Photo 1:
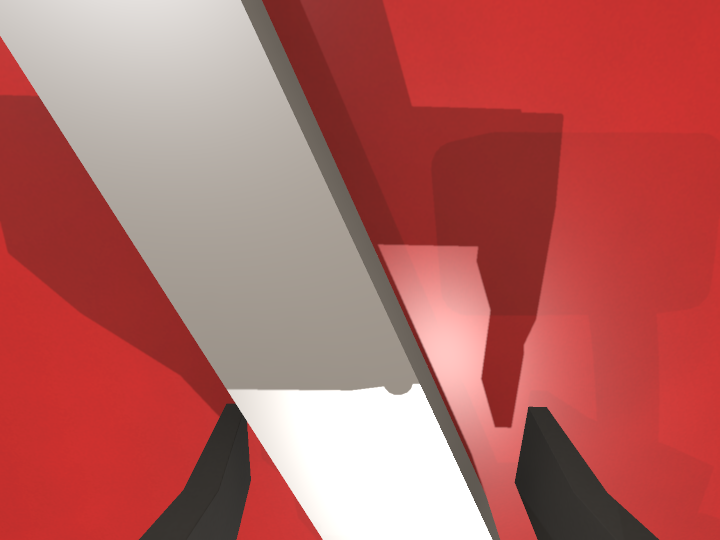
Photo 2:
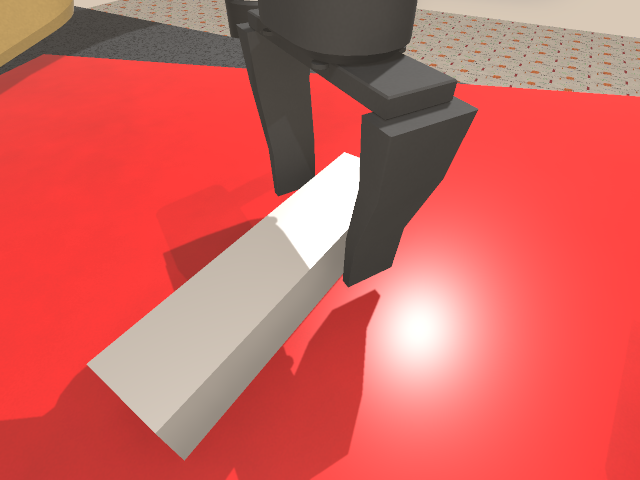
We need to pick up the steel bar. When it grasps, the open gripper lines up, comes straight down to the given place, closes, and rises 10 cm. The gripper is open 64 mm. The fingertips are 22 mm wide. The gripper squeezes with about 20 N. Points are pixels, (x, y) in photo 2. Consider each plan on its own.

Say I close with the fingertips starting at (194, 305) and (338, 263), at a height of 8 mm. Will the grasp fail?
Yes

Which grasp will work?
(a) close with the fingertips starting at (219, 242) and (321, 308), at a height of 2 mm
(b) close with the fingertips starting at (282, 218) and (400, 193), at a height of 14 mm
(a)

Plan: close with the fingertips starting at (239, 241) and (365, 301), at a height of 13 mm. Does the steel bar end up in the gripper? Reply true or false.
true

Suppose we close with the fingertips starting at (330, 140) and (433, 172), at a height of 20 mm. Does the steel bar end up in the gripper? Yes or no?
No

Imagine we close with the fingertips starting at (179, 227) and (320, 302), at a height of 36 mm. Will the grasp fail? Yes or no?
Yes
